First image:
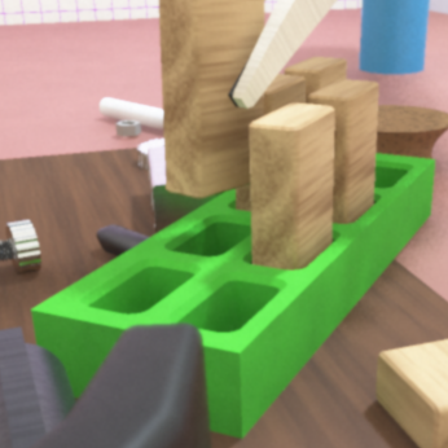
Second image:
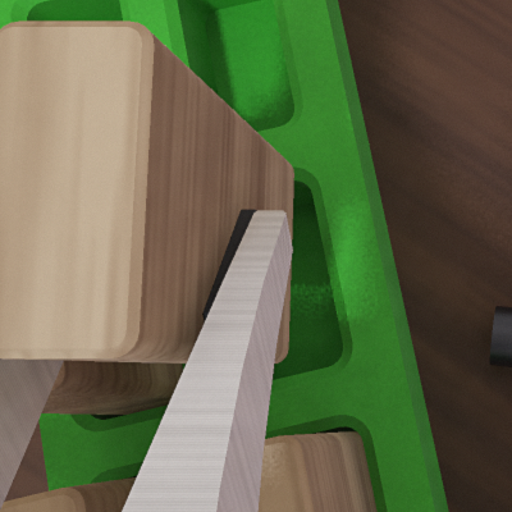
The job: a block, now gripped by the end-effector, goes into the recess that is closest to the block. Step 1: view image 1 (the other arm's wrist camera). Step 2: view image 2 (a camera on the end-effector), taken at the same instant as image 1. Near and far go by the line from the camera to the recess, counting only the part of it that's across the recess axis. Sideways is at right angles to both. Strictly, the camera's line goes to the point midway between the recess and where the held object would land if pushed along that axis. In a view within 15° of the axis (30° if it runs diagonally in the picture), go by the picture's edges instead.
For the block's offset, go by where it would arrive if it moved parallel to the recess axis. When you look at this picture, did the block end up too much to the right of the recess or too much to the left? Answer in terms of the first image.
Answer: right
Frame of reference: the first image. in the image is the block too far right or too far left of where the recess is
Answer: too far right
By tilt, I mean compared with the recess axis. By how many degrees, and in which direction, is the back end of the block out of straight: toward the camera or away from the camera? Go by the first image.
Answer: 2°, away from the camera
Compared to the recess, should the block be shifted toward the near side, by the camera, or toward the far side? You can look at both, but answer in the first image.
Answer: Toward the far side, 0.9 mm.
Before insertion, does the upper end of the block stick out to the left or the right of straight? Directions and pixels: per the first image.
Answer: right
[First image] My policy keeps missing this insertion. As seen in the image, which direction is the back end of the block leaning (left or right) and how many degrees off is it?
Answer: Right, 2 degrees
